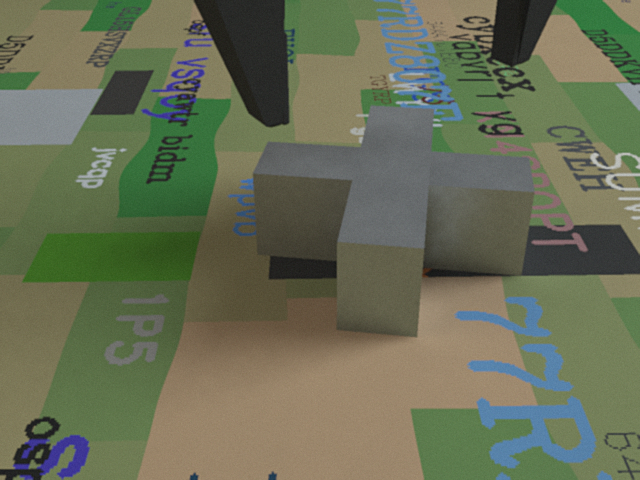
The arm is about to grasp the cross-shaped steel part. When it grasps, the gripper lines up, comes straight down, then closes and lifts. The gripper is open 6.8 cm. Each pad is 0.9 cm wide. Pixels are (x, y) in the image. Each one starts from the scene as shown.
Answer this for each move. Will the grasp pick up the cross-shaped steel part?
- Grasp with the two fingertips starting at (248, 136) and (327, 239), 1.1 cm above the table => No.
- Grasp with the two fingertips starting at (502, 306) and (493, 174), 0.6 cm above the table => Yes.
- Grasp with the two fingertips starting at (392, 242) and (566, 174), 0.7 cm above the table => No.
